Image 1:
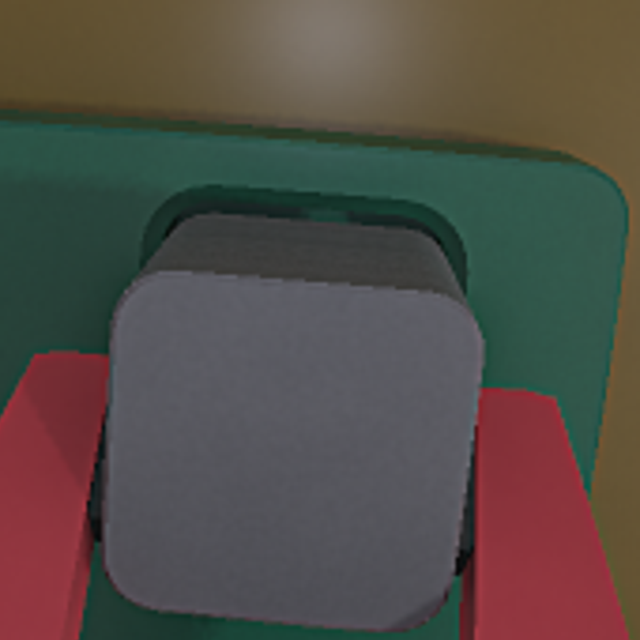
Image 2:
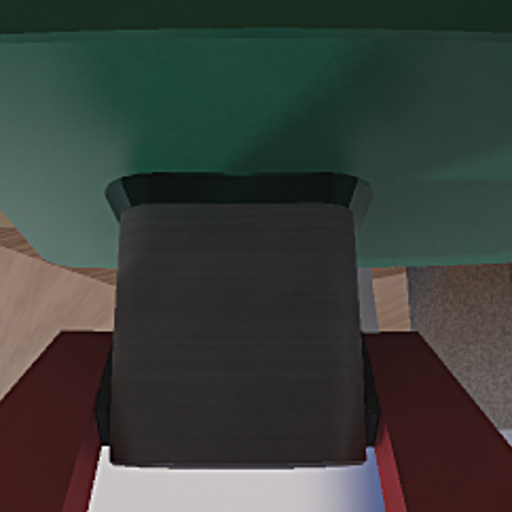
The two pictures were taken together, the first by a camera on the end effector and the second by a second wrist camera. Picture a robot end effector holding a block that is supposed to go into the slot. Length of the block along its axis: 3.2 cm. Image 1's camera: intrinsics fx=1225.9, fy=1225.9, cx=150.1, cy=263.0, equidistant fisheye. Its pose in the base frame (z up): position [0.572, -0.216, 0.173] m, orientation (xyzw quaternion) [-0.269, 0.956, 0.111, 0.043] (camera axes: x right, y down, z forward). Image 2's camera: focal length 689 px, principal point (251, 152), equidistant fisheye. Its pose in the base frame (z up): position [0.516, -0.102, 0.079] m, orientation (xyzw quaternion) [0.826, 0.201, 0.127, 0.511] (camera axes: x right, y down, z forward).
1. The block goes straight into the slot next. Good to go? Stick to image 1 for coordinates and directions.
Yes. It's lined up and straight, so slide it straight in.
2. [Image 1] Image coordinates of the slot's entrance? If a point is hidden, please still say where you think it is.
(296, 353)
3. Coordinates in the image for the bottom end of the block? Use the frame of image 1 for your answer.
(298, 359)
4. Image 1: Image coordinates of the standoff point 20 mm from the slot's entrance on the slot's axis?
(290, 409)
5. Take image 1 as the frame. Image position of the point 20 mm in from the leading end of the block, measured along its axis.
(291, 418)
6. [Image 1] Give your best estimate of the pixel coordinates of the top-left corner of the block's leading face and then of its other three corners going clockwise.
(170, 213), (448, 236), (418, 498), (155, 474)
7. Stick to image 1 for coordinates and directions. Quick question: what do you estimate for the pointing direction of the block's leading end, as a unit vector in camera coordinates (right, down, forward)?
[0.15, -0.19, 0.97]
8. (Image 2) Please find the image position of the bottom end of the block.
(238, 241)
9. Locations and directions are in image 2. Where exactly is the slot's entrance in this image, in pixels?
(240, 224)
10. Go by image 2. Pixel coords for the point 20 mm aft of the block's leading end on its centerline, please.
(238, 382)
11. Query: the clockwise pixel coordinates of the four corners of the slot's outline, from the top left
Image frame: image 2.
(112, 179), (364, 178), (336, 256), (147, 257)
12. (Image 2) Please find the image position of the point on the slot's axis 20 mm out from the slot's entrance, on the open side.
(240, 364)
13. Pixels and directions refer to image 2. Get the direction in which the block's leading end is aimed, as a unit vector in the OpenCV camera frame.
[-0.01, -0.90, 0.45]
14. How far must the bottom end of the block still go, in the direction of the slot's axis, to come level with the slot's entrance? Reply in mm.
3 mm
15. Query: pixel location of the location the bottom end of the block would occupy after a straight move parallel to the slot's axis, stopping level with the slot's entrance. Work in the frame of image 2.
(238, 224)
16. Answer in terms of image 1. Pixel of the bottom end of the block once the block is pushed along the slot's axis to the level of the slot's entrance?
(299, 353)
